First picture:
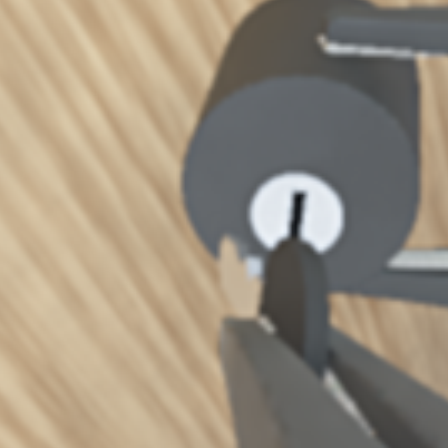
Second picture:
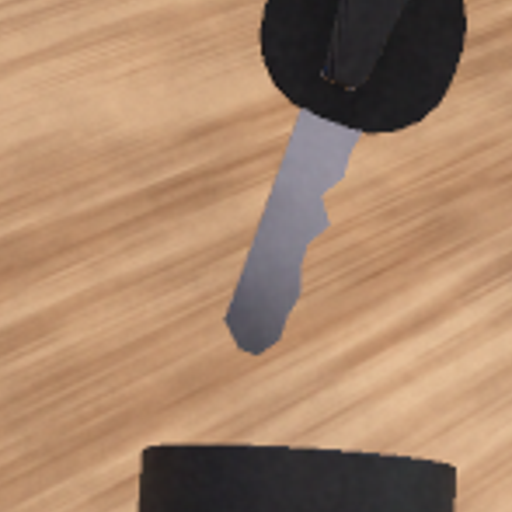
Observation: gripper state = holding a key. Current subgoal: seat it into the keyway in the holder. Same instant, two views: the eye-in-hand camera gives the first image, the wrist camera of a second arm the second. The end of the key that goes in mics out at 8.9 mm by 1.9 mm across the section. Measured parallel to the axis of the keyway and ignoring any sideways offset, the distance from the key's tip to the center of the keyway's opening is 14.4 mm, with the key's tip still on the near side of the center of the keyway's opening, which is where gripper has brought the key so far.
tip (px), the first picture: (226, 252)
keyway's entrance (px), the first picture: (296, 216)
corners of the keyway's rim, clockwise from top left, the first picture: (292, 189), (307, 191), (300, 242), (285, 240)
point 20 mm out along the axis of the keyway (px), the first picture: (285, 274)
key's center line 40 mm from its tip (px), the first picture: (278, 332)
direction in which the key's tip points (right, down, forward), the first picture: [-0.01, -0.23, 0.97]
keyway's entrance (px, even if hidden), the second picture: (263, 456)
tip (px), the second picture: (247, 351)
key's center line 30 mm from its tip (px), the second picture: (324, 139)
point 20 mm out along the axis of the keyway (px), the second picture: (272, 299)
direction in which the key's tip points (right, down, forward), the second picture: [-0.33, 0.92, 0.21]
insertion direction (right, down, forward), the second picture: [-0.07, 1.00, -0.06]
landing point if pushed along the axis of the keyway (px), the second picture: (240, 459)
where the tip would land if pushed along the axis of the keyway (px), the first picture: (237, 212)
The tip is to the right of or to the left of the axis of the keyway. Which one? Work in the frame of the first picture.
left
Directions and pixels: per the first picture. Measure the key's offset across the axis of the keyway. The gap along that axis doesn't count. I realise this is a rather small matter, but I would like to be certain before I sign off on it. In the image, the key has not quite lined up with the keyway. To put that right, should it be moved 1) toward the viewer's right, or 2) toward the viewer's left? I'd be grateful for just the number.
1
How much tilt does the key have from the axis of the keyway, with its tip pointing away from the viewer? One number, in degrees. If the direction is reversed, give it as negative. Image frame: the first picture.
16
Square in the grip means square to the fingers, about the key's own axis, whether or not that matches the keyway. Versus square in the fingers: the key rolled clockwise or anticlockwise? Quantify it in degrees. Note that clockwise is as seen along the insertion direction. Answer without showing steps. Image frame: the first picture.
0 deg
